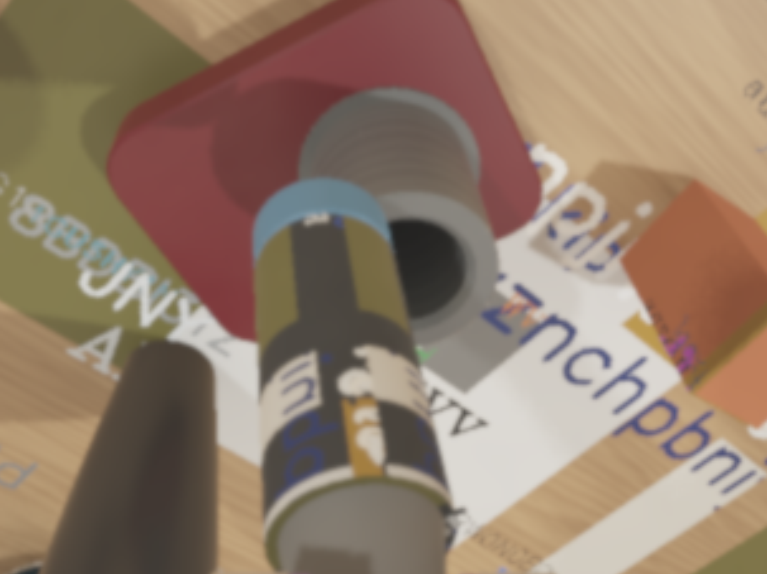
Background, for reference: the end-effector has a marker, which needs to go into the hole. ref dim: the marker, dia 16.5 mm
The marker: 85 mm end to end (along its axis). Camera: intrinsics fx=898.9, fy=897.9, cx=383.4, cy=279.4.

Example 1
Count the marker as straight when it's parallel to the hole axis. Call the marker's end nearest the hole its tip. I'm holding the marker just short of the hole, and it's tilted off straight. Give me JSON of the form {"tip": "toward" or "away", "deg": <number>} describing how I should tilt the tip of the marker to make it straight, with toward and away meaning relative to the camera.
{"tip": "away", "deg": 4}
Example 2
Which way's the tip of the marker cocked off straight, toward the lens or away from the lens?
Toward
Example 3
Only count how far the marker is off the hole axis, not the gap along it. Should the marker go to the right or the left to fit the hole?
It should go to the right.
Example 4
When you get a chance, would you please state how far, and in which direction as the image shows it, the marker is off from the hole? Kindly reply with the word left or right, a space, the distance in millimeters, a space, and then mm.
left 10.7 mm
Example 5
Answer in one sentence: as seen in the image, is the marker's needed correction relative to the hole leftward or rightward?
Its needed correction is rightward.
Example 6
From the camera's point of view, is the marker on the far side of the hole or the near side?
The near side
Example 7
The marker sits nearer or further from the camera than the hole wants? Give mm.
Nearer, 13.3 mm.
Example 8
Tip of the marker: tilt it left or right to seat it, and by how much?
Right by 3°
